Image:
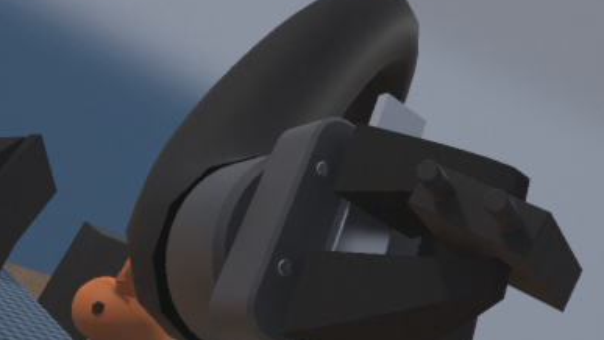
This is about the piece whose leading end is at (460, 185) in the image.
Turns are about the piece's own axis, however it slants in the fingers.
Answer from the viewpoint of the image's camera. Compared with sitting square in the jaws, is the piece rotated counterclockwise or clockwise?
Clockwise

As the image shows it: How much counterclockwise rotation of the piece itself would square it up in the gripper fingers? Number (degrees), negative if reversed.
16
